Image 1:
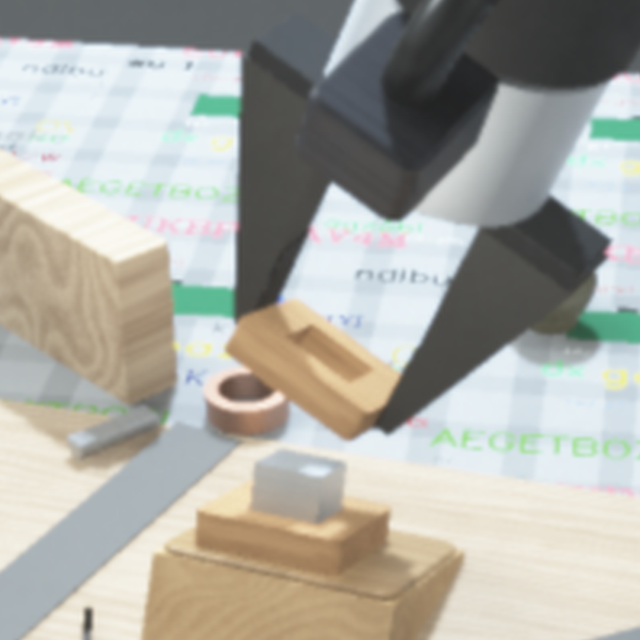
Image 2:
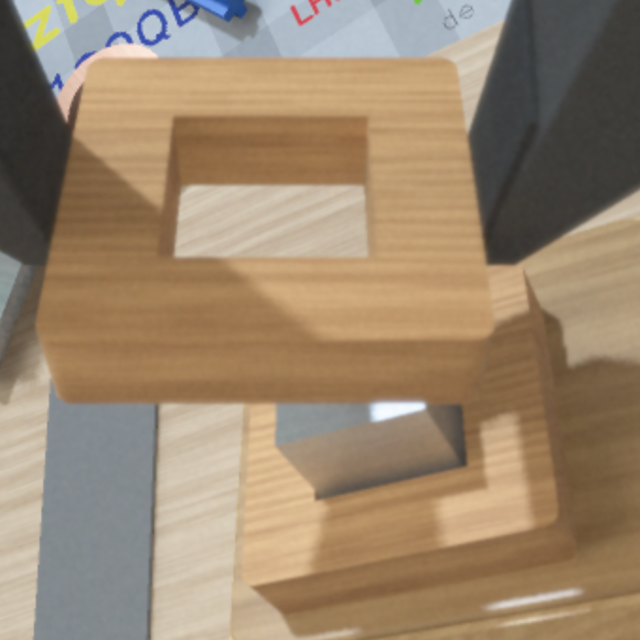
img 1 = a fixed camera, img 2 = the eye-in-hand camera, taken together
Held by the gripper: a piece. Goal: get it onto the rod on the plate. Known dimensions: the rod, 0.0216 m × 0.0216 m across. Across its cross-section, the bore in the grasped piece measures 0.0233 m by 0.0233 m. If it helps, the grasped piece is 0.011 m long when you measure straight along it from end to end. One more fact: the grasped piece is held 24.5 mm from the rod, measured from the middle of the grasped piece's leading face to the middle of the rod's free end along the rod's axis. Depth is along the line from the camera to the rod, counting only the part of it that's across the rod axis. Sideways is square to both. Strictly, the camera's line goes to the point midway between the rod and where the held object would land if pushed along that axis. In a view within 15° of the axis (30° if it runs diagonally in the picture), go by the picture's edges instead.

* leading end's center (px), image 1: x=311, y=383
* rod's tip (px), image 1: x=301, y=462
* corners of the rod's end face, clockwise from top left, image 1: x=253, y=462, x=281, y=447, x=347, y=461, x=321, y=476
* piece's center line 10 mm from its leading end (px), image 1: x=328, y=356
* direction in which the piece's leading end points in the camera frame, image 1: [-0.53, 0.76, 0.37]
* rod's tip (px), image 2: x=346, y=362
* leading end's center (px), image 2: x=271, y=251
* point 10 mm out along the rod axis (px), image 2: x=316, y=320
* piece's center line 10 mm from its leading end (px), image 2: x=269, y=189
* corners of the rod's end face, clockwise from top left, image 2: x=279, y=323, x=416, y=282, x=424, y=408, x=274, y=446
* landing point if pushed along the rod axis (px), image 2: x=352, y=363
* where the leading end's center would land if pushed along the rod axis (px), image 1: x=303, y=462
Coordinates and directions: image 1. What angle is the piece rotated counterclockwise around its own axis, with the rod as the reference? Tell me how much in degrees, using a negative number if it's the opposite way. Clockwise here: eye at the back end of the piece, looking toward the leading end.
1
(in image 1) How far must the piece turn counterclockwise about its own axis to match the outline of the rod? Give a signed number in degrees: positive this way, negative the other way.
-1
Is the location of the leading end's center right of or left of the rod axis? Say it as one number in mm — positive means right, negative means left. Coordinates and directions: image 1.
0.6
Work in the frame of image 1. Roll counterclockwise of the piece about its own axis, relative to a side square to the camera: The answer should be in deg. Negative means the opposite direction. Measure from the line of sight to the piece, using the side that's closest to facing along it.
-12
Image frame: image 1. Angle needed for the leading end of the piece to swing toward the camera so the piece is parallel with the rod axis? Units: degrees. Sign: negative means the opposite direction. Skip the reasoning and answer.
9
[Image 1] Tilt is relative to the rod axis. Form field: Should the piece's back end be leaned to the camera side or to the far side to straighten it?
The back end should be leaned 9° to the far side.
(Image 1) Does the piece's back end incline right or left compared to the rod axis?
right
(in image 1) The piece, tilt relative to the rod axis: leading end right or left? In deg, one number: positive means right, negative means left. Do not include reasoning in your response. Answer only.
-24
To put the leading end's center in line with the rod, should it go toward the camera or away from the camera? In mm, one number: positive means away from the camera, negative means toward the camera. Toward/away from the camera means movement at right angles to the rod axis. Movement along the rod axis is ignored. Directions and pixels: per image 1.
0.6
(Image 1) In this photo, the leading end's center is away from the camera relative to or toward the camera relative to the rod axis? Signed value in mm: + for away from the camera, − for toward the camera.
-0.6
